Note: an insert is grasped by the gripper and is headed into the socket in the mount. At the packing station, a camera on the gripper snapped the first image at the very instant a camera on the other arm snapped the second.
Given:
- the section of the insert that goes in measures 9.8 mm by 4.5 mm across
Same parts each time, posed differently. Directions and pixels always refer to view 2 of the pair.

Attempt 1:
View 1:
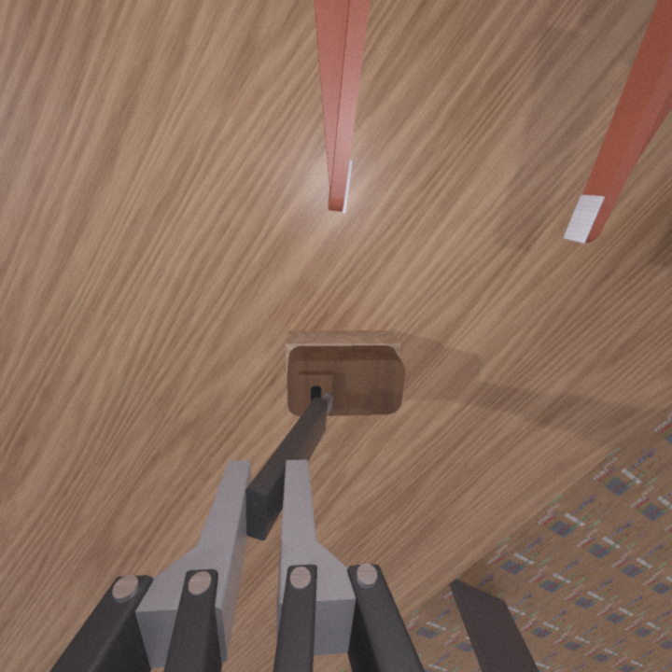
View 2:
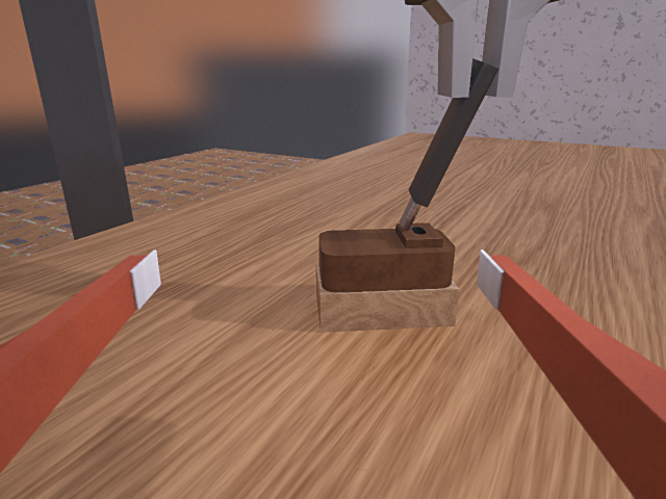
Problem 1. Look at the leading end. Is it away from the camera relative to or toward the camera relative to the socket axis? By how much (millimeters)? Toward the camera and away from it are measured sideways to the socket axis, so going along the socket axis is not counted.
1.5 mm away
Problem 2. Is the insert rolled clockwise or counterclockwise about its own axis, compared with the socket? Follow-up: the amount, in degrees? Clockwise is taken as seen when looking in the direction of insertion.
2° clockwise
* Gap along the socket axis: 1.2 mm

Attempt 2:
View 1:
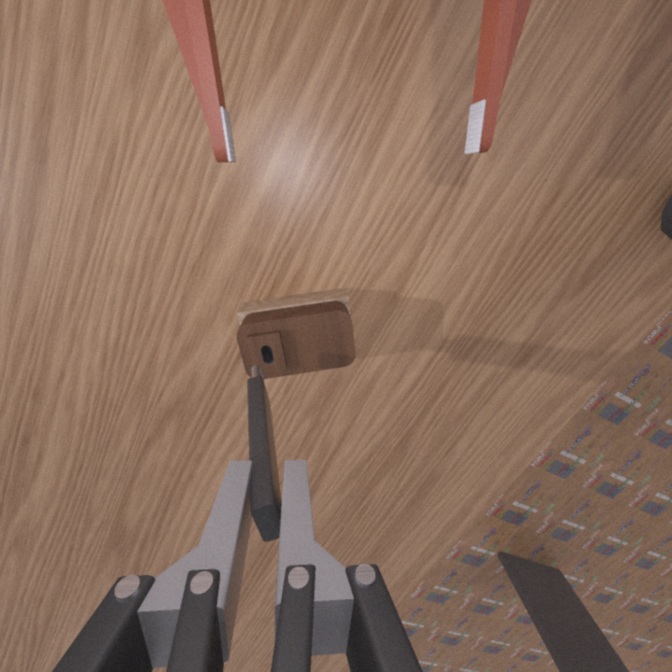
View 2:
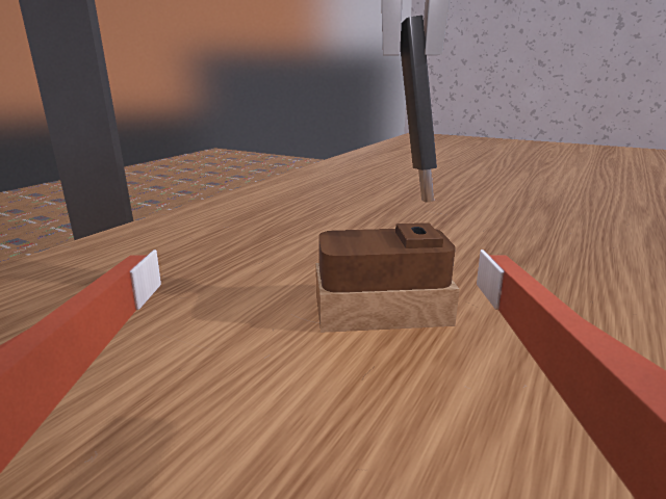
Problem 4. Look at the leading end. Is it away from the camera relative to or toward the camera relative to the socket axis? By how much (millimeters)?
3.4 mm away
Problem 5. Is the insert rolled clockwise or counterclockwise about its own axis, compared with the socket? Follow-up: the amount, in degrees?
1° counterclockwise
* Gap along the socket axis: 14.4 mm
